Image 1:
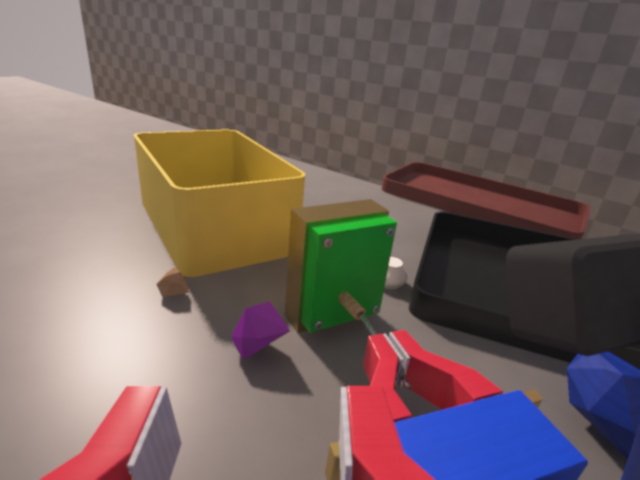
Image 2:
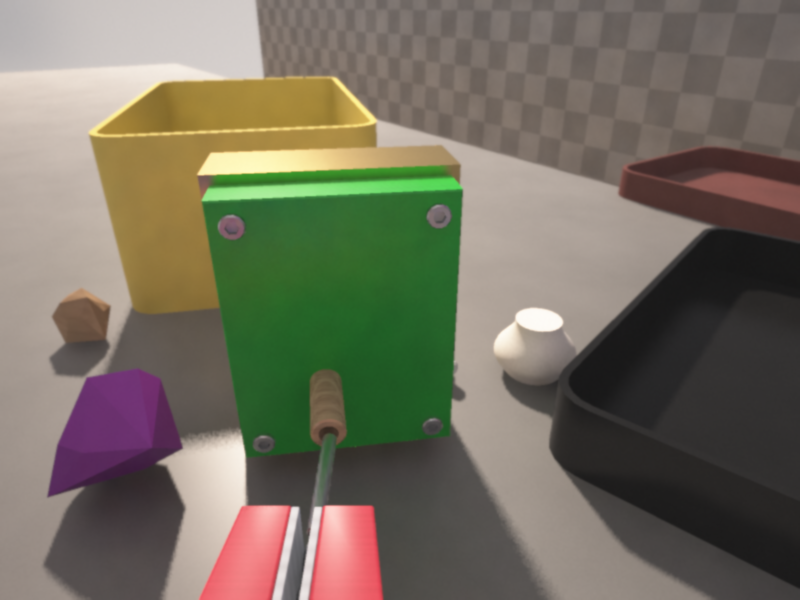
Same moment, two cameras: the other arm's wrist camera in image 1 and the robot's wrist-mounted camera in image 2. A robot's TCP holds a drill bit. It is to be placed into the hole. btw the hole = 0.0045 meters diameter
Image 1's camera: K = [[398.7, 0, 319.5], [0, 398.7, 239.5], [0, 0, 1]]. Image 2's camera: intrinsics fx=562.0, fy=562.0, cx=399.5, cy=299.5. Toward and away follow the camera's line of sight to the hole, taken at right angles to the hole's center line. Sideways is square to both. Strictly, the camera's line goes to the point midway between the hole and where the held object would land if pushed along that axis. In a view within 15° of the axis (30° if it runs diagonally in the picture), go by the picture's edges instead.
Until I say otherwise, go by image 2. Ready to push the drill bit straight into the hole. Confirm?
No. Tilt the drill bit's rear end 9 deg right, pivoting on its leading end. Then guide it straight in.
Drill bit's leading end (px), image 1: [361, 315]
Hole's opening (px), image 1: [360, 314]
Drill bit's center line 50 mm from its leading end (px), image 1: [404, 379]
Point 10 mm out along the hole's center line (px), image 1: [369, 324]
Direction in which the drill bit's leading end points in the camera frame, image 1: [-0.33, -0.47, 0.82]
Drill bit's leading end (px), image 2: [329, 437]
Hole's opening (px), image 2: [328, 434]
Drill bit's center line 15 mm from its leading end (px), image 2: [321, 491]
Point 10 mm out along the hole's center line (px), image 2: [330, 467]
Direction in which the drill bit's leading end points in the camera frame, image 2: [0.00, -0.48, 0.88]
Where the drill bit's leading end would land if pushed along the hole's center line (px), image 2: [329, 433]
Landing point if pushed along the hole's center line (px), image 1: [360, 314]
